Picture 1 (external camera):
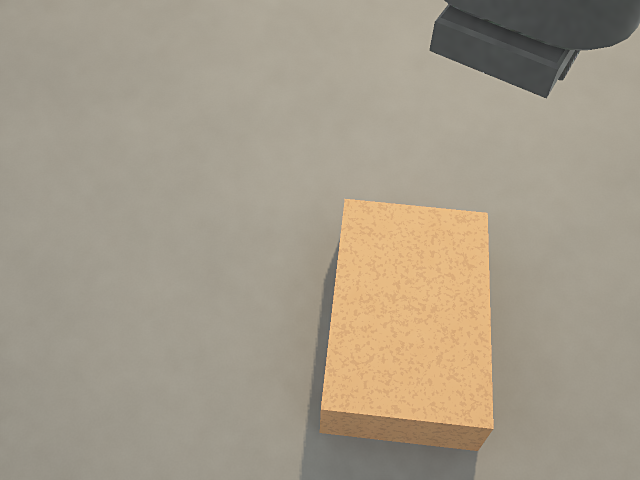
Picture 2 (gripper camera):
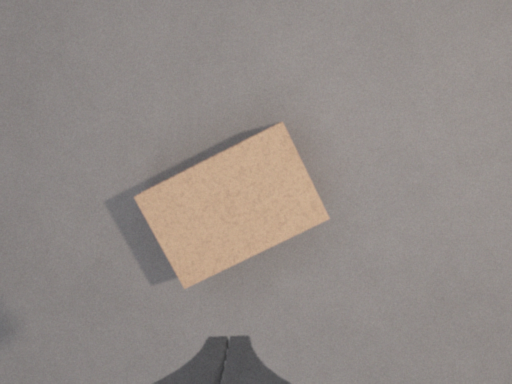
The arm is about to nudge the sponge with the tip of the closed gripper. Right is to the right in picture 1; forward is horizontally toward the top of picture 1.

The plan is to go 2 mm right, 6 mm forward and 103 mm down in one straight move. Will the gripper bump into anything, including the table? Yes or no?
No
